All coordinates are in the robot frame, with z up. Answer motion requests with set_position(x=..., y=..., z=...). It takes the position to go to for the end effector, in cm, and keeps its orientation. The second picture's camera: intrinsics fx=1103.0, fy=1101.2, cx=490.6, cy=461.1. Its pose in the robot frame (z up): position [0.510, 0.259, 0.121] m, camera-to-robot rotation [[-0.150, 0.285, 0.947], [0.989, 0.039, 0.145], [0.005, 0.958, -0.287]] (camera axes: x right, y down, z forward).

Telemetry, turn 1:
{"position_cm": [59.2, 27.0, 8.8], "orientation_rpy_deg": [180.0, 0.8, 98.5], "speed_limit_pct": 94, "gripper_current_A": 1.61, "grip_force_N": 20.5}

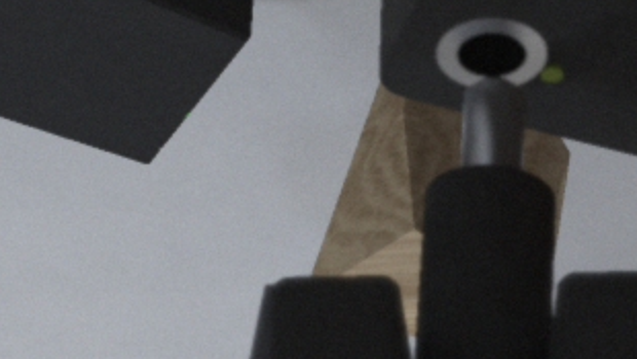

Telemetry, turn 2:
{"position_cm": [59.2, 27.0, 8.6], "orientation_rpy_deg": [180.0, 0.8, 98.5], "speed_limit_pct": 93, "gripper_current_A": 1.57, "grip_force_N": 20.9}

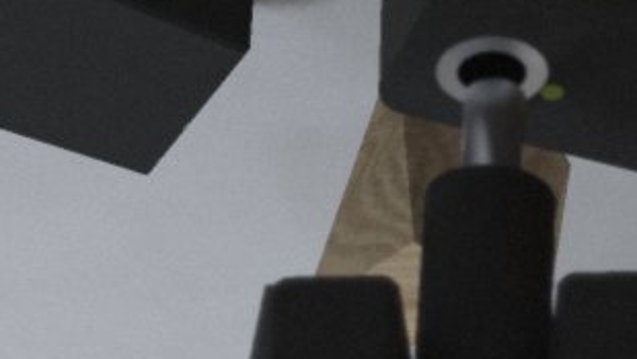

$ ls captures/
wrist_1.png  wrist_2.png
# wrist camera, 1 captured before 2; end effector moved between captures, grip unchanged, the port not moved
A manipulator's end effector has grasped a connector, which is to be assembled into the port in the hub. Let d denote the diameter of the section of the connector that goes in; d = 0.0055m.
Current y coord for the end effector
27.0

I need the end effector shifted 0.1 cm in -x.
set_position(x=59.1, y=27.0, z=8.6)

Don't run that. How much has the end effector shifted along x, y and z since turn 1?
[0.0, 0.0, -0.2]
